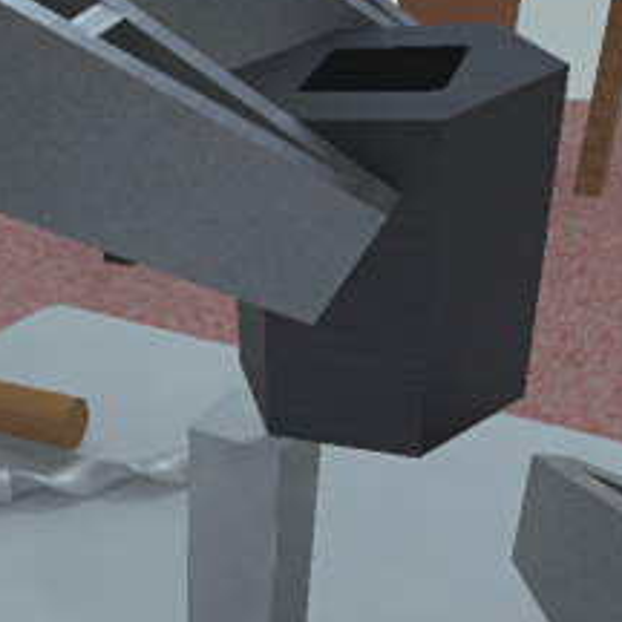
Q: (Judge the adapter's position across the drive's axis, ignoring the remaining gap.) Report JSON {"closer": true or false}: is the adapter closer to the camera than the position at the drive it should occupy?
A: {"closer": true}

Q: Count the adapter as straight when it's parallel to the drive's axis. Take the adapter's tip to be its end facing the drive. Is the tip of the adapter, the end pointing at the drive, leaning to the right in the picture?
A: Yes

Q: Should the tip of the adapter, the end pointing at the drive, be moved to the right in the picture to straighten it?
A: No

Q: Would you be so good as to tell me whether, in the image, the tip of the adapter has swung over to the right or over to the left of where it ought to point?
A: It has swung 4° over to the right.

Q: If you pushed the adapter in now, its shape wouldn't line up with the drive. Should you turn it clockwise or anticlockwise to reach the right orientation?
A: Turn it clockwise.

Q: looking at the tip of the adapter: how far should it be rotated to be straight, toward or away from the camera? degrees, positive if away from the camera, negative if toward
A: -6°

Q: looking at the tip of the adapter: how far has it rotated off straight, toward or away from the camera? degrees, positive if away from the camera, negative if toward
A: +6°

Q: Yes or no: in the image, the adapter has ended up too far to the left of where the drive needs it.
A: No
